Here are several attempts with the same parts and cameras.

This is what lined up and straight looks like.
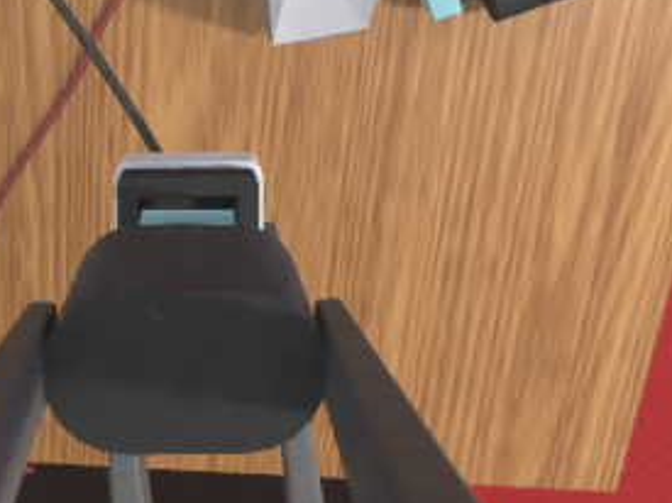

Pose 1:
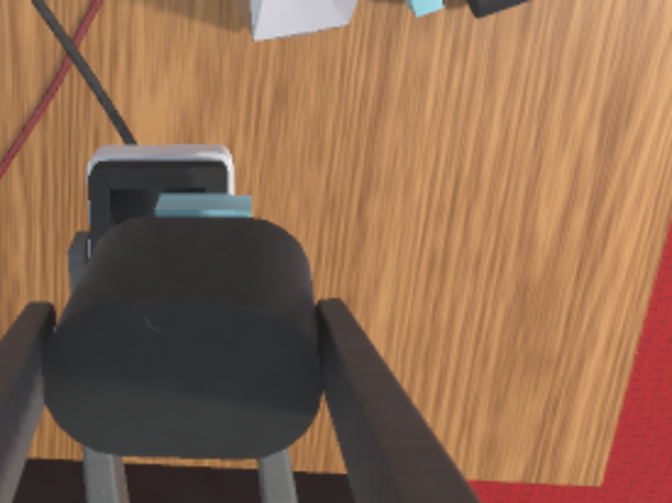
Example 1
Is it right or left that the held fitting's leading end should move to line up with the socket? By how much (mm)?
11 mm left

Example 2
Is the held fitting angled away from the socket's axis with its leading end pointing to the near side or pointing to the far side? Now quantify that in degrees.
5° to the near side

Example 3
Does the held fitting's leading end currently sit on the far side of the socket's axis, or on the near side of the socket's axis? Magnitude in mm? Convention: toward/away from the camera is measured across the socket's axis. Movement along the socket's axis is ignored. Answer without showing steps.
3 mm to the near side
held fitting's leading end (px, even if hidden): [207, 235]

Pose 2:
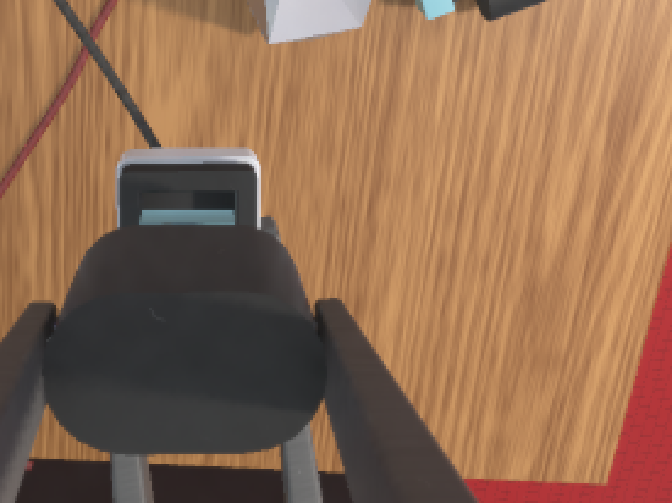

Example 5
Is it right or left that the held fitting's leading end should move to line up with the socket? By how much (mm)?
0 mm

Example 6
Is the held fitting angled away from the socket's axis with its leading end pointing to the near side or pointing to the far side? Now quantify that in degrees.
0°

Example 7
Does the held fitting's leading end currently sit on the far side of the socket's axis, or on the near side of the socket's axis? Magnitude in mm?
0 mm
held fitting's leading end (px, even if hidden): [188, 252]

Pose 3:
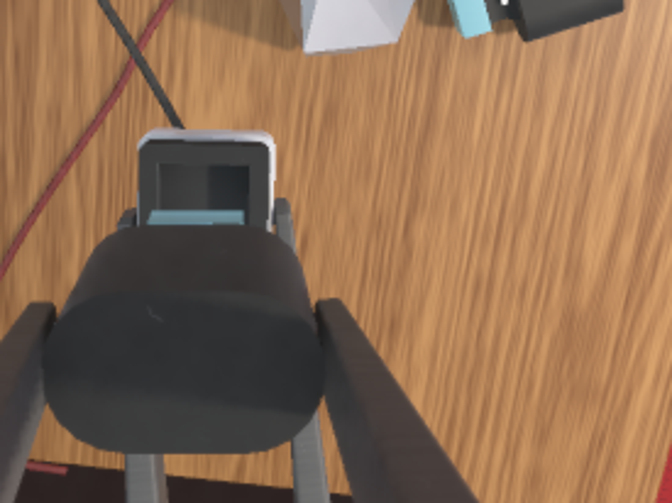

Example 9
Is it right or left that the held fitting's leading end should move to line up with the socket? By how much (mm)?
0 mm

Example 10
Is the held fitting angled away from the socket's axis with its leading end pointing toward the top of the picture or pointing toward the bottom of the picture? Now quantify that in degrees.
3° up

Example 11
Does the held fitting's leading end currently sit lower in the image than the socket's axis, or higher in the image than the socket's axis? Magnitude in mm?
6 mm lower
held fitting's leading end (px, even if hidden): [197, 253]

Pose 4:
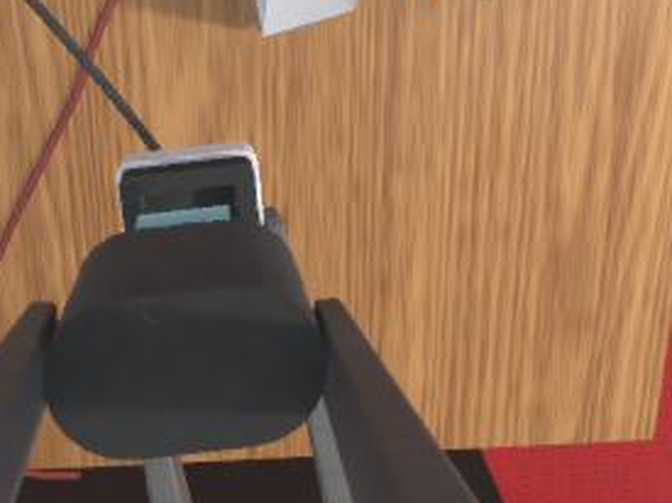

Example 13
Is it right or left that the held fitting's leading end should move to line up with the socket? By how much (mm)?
1 mm right

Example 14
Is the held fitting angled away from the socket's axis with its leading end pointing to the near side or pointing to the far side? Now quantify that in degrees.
0°

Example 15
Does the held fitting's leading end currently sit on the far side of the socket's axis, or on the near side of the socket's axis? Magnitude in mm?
0 mm
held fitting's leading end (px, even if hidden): [188, 252]

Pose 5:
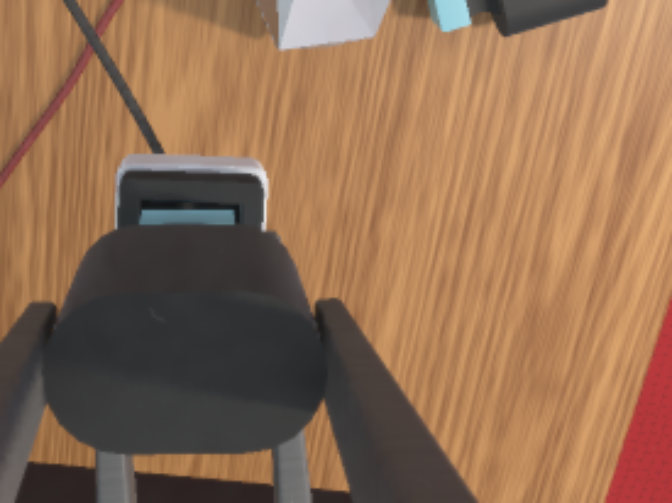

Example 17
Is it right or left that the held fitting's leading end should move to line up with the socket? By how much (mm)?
0 mm

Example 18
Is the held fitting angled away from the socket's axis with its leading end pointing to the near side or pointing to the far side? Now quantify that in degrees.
0°

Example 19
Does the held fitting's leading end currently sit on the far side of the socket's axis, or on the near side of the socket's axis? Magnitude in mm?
0 mm
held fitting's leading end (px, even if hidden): [188, 252]

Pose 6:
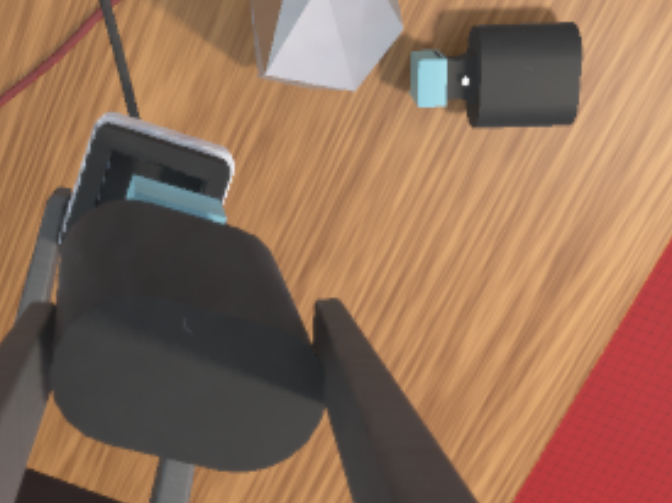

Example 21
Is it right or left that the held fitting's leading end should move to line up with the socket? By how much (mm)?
4 mm left

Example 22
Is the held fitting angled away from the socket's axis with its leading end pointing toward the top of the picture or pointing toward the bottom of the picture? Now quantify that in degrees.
11° up

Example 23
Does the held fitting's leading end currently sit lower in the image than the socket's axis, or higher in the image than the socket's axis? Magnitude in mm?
2 mm lower
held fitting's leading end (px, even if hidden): [162, 226]
